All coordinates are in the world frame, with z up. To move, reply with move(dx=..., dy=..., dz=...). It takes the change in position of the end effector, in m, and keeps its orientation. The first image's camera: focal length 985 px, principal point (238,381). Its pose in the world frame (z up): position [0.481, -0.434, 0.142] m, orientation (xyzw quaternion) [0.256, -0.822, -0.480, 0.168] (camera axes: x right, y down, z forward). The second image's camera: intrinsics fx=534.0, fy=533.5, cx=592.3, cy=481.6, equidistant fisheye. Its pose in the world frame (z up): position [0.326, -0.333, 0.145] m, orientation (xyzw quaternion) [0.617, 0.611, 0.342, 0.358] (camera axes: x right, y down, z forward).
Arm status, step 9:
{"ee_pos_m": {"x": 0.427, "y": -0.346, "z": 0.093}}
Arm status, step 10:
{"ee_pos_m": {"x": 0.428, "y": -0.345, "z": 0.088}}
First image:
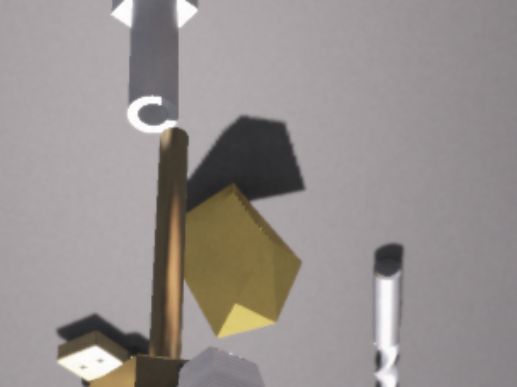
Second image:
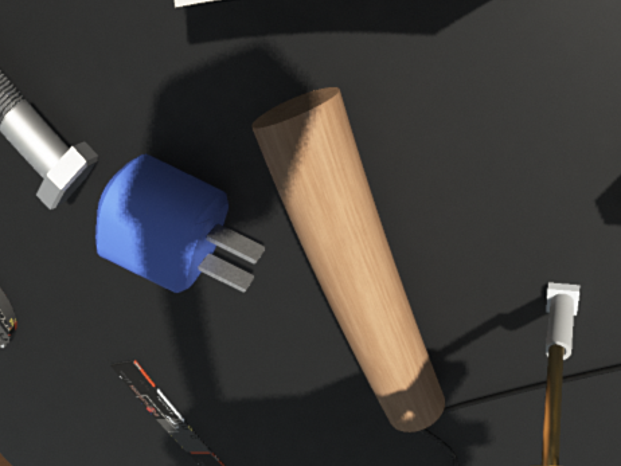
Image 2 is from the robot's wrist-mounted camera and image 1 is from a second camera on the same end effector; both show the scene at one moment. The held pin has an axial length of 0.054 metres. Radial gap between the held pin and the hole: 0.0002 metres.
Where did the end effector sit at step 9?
{"x": 0.427, "y": -0.346, "z": 0.093}
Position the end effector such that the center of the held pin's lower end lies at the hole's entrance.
move(dx=0.003, dy=0.000, dz=-0.002)
